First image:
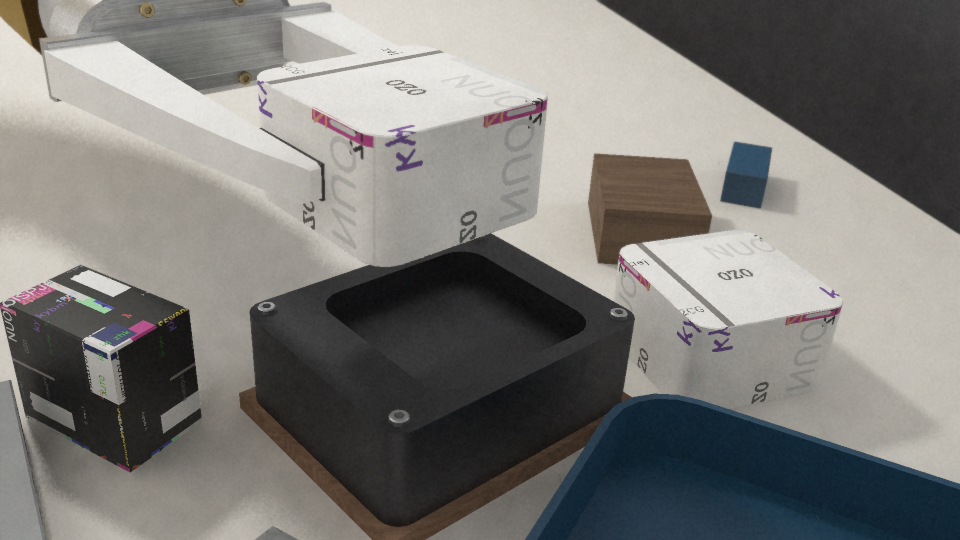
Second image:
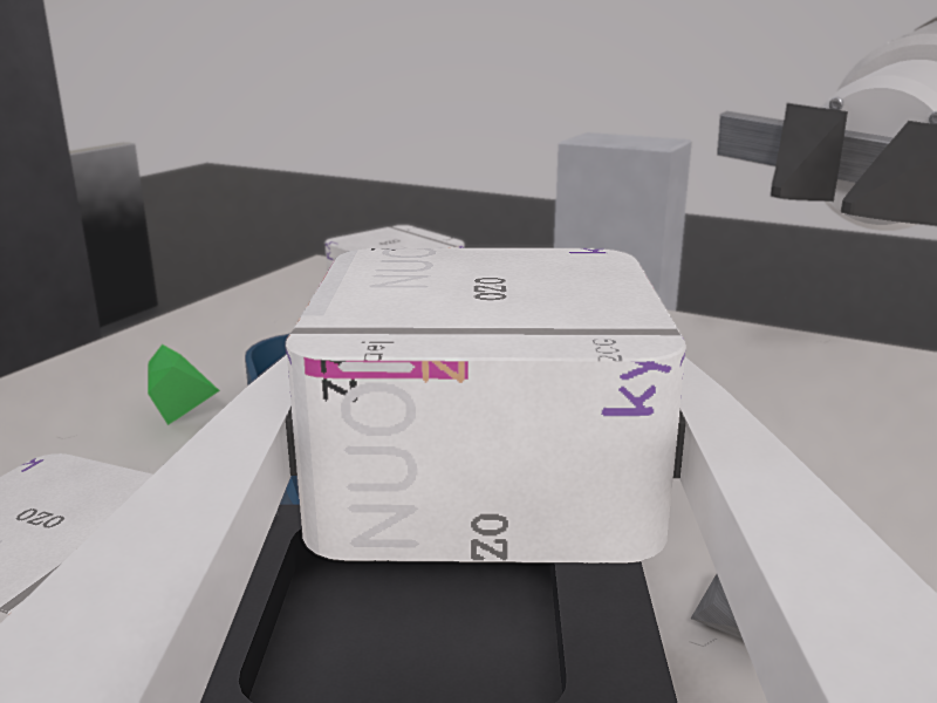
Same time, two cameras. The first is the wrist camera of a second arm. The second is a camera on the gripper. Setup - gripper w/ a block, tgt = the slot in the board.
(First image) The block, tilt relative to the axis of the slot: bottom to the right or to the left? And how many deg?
0.2° left

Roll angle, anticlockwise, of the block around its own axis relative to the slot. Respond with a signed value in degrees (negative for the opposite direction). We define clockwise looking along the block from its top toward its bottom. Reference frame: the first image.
0.7

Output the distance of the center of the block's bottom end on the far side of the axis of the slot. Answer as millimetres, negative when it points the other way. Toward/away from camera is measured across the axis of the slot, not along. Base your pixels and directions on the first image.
-2.8

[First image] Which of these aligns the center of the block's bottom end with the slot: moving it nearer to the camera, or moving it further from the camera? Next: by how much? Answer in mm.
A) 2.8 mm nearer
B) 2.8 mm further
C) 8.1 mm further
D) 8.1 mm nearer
B

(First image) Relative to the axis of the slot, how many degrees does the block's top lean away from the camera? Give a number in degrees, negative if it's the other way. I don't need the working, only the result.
0.1
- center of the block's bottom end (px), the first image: (400,202)
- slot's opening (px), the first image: (455,312)
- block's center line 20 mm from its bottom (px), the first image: (401,134)
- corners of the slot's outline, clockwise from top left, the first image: (313,300), (466,246), (599,323), (441,398)
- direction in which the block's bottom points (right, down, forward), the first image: [-0.06, 0.87, 0.48]
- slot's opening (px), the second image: (412,601)
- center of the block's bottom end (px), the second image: (484,467)
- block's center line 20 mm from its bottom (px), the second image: (484,367)
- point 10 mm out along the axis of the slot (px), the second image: (411,561)
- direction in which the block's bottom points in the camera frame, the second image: [0.00, 0.93, 0.37]
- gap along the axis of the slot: 37.1 mm
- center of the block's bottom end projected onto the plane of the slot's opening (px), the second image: (483,630)
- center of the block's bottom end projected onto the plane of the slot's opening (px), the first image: (398,315)

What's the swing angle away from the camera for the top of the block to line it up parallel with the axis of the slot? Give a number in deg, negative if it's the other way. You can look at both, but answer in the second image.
-0.1
